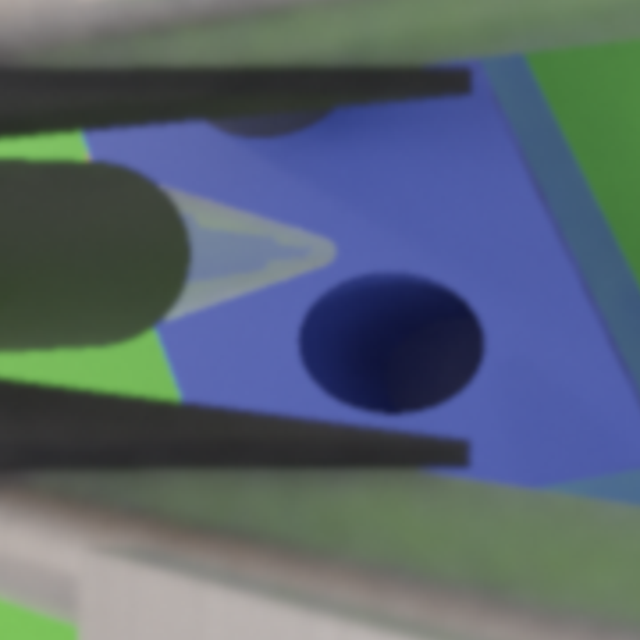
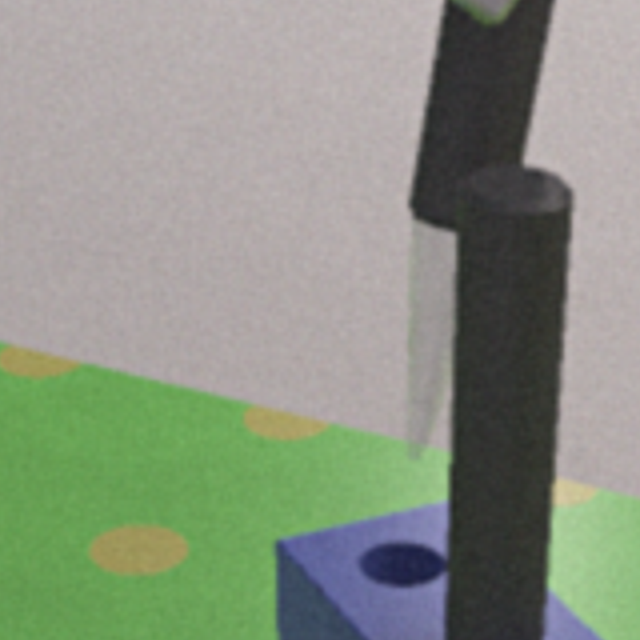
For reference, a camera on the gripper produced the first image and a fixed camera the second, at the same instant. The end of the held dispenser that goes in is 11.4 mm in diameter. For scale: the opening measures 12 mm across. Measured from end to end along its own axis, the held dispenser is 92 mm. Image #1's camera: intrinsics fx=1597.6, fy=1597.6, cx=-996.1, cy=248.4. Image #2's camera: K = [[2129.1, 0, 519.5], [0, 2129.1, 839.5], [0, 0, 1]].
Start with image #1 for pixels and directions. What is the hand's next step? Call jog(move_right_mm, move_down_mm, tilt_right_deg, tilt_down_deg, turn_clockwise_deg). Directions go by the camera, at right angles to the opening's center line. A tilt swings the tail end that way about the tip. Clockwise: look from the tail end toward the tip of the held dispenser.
jog(-0.3, 4.8, 12, -7, 0)

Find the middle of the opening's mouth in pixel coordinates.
(388, 342)

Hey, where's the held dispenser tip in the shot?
(317, 251)

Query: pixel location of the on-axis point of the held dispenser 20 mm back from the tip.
(174, 253)

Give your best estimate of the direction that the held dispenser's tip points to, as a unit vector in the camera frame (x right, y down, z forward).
[0.89, -0.01, 0.46]

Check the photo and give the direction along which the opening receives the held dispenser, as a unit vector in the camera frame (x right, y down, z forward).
[0.78, 0.15, 0.61]

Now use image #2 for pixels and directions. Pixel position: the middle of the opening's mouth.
(402, 564)

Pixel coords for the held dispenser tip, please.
(414, 457)

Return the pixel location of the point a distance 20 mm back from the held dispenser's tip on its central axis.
(442, 303)

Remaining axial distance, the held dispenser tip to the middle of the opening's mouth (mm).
19 mm

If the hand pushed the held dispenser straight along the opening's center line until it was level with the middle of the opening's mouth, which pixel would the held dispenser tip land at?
(411, 582)

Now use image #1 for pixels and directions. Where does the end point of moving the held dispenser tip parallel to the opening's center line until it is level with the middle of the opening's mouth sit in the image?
(380, 285)

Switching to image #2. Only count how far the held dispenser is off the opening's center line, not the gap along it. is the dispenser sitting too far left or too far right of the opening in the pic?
too far right
